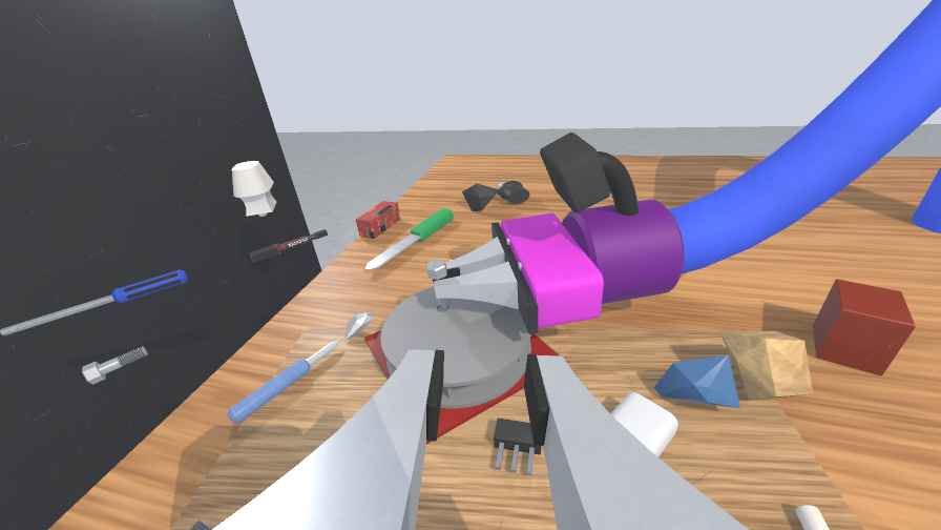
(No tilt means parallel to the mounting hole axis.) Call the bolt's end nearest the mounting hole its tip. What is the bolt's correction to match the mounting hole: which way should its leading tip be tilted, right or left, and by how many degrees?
Left, 4.4 degrees
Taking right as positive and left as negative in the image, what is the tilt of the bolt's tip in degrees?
4.4°
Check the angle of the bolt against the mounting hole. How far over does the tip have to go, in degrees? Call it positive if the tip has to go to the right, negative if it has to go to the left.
-4.4°
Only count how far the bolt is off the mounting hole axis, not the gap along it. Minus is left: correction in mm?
-2.0 mm
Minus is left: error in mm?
2.0 mm
